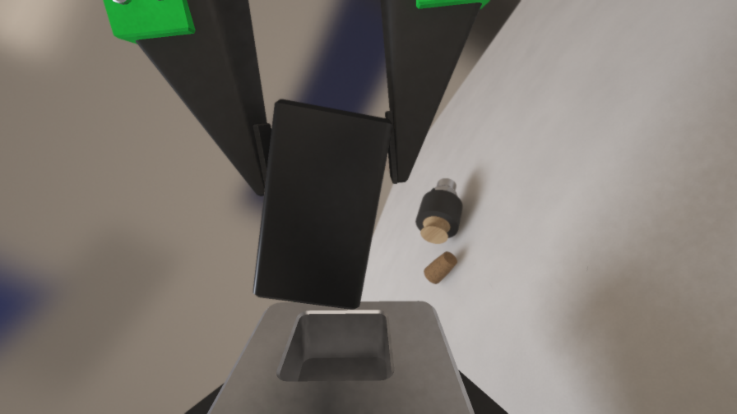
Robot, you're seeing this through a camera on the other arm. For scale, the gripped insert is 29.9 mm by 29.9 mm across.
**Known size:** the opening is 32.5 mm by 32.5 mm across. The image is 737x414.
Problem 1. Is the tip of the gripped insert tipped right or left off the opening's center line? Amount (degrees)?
Left, 11°

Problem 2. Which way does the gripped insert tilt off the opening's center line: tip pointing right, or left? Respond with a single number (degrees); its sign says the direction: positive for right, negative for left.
-11

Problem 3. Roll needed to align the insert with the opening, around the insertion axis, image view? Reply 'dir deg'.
cw 3

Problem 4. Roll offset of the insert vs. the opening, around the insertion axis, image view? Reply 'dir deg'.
ccw 3
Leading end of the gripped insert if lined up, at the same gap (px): (337, 285)

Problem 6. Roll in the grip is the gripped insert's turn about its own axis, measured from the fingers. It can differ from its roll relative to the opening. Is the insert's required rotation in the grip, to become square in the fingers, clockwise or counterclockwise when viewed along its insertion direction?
Clockwise

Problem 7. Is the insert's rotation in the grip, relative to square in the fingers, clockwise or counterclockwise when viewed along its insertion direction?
Counterclockwise
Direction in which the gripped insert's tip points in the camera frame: [-0.17, 0.97, 0.17]
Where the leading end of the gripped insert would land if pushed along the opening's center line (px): (315, 336)

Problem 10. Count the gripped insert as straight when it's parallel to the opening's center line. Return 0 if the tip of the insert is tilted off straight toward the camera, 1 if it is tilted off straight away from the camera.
0

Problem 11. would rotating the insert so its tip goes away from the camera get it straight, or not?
yes
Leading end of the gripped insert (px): (312, 282)
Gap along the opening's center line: 20.1 mm
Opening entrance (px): (339, 339)
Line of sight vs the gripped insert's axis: 65°

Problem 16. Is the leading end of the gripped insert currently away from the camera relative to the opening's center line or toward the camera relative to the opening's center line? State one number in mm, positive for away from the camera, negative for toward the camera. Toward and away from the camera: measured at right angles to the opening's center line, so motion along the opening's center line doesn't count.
+3.1

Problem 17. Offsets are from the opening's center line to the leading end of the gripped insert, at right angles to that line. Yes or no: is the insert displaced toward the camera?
No
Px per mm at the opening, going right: 3.0
